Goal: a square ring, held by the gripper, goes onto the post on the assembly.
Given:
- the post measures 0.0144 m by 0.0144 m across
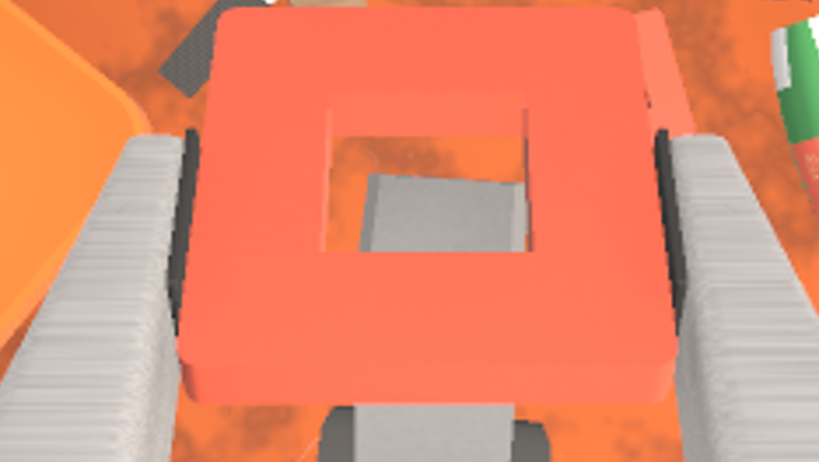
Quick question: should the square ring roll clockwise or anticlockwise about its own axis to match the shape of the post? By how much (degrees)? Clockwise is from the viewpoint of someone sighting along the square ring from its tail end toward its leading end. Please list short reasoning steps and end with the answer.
Across its leading end, its midline runs from [205, 211] to [648, 211]
Matched to the post, that would run from [207, 198] to [649, 225]
So it's rolled about 4° anticlockwise
Answer: 4° clockwise
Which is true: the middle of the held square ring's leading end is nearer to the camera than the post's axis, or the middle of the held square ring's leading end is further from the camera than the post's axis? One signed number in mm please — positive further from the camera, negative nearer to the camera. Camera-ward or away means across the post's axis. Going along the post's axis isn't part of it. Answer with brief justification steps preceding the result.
Leading end at [426, 211], post at [443, 231]
Gap along the axis ≈ 4.6 mm
Pushed straight on, it lands at [426, 247]
Its miss has a component of 16.2 px nearer to the camera
Scale that way ≈ 9.07 px/mm
Offset = 16.2 / 9.07 = 1.8 mm
Answer: -1.8
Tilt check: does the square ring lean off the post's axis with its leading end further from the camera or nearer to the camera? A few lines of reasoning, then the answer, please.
Leading end at [426, 211]
10 mm back along its center line: [426, 133]
If it were straight, that would be at [428, 129]
The difference has a component of 4.0 px nearer to the camera
At about 9.19 px/mm, that's 4.0 / 9.19 = 0.4 mm
Its tail end leans asin(0.4 / 10) = 2° that way, so its leading end points further from the camera
Answer: Further
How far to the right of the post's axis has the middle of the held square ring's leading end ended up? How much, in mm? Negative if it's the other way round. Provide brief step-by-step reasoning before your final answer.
Leading end at [426, 211], post at [443, 231]
Gap along the axis ≈ 4.6 mm
Pushed straight on, it lands at [426, 247]
Its miss has a component of 16.4 px to the left
Scale that way ≈ 11.62 px/mm
Offset = 16.4 / 11.62 = 1.4 mm
Answer: -1.4
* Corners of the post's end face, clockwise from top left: [380, 174], [514, 183], [509, 291], [366, 281]
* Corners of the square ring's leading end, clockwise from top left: [224, 50], [629, 50], [672, 406], [181, 406]
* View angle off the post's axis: 40°
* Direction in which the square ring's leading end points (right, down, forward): [0.00, 0.71, 0.70]
